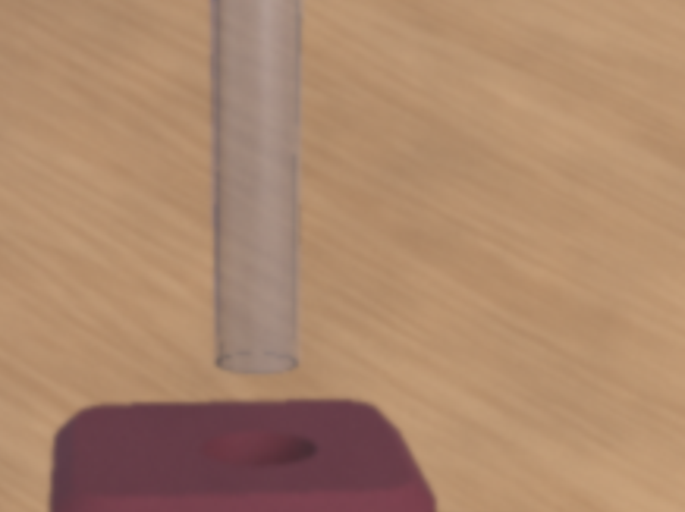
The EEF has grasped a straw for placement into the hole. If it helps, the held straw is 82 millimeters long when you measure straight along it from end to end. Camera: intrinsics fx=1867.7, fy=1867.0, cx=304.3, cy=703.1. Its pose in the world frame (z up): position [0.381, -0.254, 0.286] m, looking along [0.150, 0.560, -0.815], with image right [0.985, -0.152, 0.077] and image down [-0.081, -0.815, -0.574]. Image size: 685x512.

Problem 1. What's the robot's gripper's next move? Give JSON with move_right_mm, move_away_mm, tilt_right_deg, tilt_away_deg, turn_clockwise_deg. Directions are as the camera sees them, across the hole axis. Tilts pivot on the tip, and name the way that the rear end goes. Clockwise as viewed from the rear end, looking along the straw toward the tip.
{"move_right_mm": 0.2, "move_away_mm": 0.4, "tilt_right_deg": 0, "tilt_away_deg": 0, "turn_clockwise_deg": 0}
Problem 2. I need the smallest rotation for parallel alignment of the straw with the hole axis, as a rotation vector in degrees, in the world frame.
[0, 0, 0]
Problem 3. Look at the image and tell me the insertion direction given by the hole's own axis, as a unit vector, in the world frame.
[-0.02, -0.51, -0.86]
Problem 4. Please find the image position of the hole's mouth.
x=259, y=448
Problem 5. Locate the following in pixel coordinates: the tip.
x=256, y=363
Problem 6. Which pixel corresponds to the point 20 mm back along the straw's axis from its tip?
x=256, y=95
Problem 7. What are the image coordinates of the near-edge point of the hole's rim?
x=259, y=465
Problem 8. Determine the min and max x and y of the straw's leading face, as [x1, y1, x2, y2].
[214, 352, 299, 373]
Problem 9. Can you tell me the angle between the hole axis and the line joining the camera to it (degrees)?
74°
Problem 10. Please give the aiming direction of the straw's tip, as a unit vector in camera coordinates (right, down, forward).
[-0.01, 0.91, 0.41]
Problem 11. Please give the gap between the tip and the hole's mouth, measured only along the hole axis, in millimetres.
7.0 mm
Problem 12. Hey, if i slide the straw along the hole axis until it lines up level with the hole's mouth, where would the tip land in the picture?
x=257, y=450
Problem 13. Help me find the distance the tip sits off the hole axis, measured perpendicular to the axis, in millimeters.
0.5 mm
